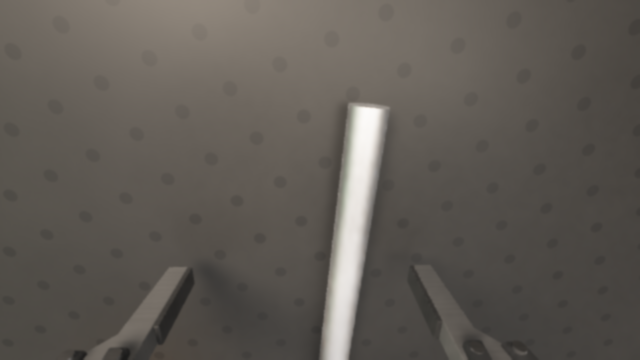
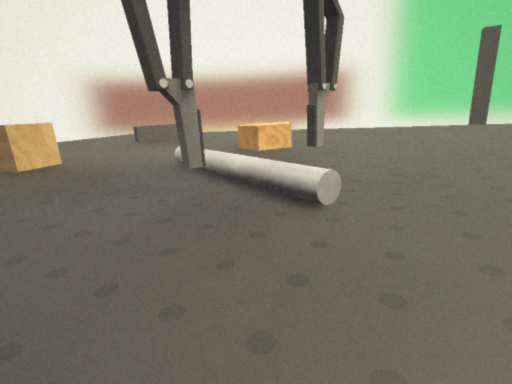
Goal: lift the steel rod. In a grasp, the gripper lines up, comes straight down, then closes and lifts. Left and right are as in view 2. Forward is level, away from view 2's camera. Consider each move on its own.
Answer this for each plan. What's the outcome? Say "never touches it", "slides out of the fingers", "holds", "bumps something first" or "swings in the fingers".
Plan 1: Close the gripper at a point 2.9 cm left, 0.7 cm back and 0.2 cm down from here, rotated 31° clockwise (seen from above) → slides out of the fingers
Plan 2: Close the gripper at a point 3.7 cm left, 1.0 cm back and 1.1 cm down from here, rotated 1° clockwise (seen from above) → holds
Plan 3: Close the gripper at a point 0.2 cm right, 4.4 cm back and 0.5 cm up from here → never touches it
